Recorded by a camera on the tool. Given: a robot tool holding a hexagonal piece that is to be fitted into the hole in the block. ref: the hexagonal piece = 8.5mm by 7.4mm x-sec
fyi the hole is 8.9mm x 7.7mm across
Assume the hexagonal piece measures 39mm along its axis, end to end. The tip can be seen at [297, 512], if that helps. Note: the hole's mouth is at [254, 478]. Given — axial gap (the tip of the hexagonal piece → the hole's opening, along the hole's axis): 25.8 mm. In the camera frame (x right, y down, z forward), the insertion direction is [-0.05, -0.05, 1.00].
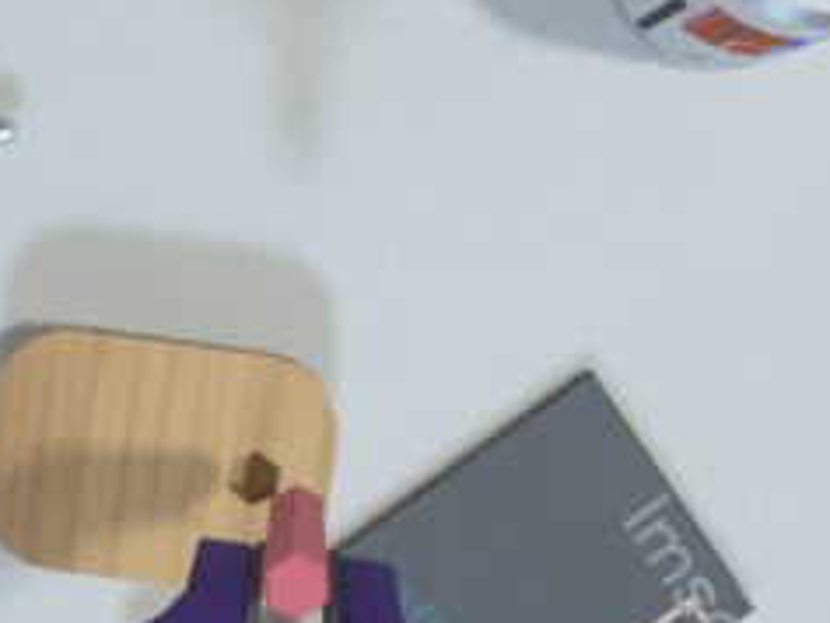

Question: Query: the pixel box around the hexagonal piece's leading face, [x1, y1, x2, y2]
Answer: [275, 488, 319, 535]
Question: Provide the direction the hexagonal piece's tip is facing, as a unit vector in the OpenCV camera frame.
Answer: [-0.02, -0.07, 1.00]
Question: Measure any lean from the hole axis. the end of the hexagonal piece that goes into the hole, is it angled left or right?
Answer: right
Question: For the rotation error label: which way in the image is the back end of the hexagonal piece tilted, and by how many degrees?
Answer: Left, 2.0°
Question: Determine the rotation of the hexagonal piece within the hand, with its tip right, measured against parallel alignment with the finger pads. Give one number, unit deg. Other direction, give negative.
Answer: 0.0
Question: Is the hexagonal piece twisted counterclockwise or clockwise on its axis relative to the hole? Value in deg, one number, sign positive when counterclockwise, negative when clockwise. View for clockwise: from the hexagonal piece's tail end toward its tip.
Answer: 10.4
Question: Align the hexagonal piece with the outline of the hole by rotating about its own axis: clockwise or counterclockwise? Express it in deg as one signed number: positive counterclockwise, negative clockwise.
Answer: -10.4
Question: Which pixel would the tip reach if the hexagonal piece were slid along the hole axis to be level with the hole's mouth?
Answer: [292, 481]
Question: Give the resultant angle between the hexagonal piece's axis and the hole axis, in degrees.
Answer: 2.5
